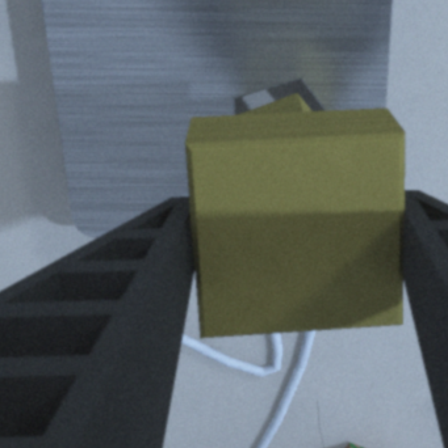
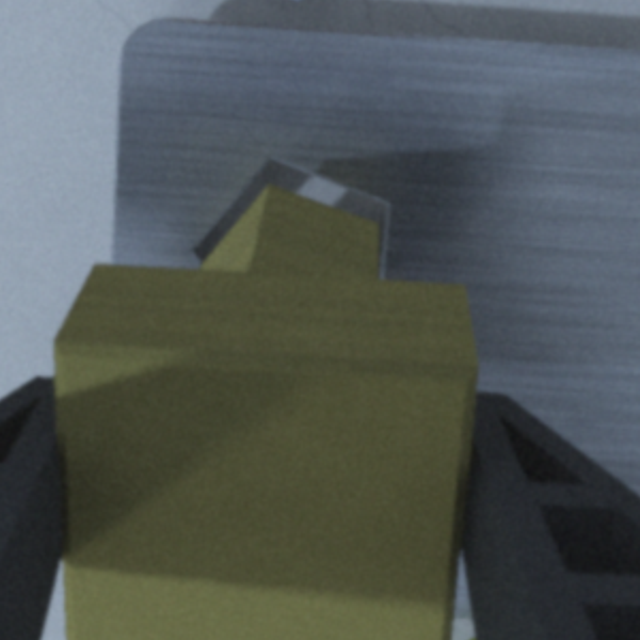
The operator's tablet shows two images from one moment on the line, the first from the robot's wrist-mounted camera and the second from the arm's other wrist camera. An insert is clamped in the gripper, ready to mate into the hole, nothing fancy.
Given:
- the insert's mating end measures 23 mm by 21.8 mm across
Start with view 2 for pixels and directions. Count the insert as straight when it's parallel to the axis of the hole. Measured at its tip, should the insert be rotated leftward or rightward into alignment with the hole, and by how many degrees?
Leftward, 4°
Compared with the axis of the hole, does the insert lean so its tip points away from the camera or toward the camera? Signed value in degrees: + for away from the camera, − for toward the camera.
-8
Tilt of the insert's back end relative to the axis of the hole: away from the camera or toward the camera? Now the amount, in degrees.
Away, 8 deg
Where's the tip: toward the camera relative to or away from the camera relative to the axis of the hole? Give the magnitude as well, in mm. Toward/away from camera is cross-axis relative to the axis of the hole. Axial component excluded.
0 mm
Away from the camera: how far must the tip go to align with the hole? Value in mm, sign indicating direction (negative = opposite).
0
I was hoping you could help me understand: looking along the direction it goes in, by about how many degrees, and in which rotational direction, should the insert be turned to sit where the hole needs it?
2° clockwise
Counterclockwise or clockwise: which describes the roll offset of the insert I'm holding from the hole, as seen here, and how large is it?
Counterclockwise, 2°.
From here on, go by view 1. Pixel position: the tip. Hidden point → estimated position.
(282, 141)
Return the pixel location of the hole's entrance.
(282, 131)
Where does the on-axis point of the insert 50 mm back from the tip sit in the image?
(297, 229)
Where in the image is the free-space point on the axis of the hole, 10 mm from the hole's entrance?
(281, 150)
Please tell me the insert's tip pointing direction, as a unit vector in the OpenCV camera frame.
[-0.08, -0.29, 0.96]
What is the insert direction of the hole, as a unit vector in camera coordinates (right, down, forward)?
[-0.02, -0.42, 0.91]
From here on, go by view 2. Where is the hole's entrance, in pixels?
(296, 259)
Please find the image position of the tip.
(297, 267)
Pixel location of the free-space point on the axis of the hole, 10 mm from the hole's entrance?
(297, 282)
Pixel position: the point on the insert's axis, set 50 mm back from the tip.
(262, 506)
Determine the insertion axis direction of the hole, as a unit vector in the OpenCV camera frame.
[0.01, -0.21, 0.98]
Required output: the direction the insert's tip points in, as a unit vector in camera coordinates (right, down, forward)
[0.08, -0.35, 0.93]
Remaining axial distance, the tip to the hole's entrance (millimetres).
5 mm
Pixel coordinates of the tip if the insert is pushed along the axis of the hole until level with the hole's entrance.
(297, 257)
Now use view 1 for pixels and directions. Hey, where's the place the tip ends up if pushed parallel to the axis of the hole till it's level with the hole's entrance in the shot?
(282, 132)
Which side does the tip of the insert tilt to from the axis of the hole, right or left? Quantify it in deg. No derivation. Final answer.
Left, 3 deg
